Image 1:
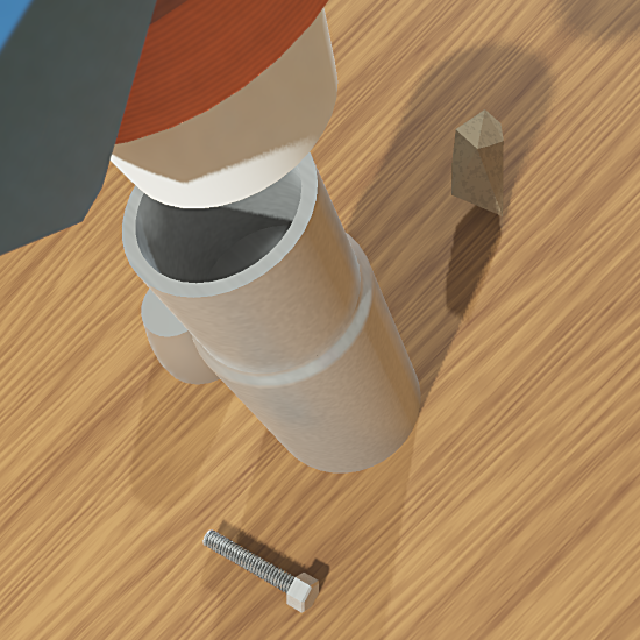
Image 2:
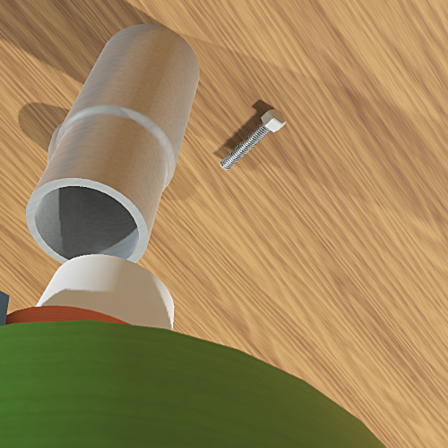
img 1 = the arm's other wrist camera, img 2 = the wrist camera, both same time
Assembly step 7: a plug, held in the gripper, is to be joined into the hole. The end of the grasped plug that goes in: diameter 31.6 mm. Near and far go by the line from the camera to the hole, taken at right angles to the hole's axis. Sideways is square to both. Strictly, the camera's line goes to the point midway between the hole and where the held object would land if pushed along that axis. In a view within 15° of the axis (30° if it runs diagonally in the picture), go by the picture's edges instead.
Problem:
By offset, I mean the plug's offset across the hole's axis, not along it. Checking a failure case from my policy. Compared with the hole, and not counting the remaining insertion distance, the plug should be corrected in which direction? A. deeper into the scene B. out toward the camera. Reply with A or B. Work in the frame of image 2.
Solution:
A
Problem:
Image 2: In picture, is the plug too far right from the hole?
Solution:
Yes
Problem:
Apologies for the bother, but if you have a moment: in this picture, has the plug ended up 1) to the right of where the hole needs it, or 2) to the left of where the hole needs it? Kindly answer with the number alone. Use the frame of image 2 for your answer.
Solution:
1
